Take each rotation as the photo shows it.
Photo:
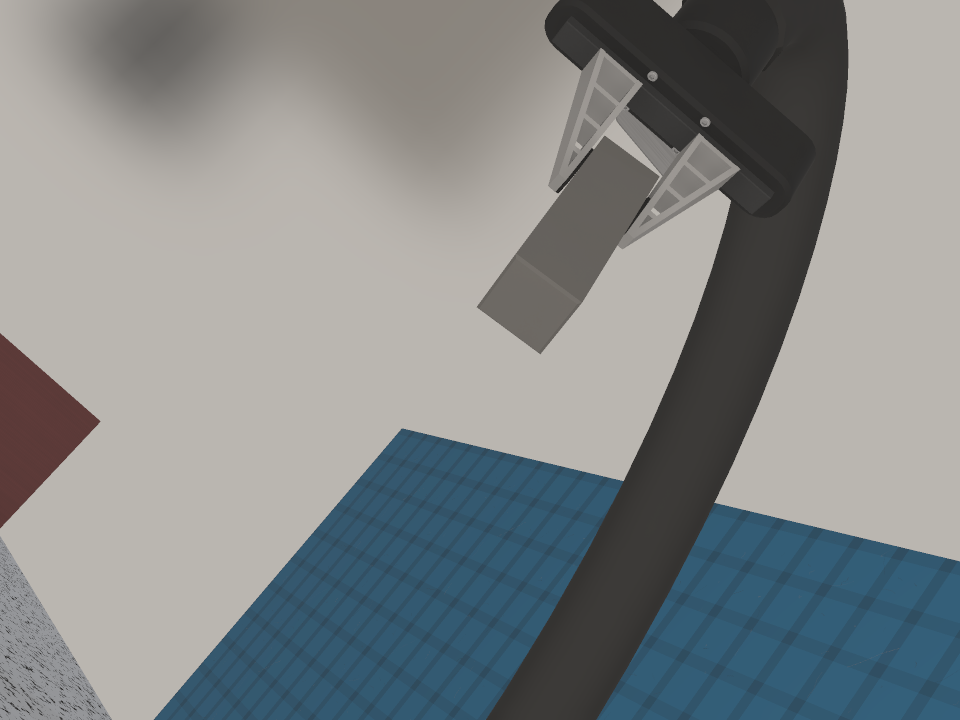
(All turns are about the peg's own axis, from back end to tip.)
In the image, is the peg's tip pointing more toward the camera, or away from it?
Toward
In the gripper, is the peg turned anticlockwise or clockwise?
Anticlockwise
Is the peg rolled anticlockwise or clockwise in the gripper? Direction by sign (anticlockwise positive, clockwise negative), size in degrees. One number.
5
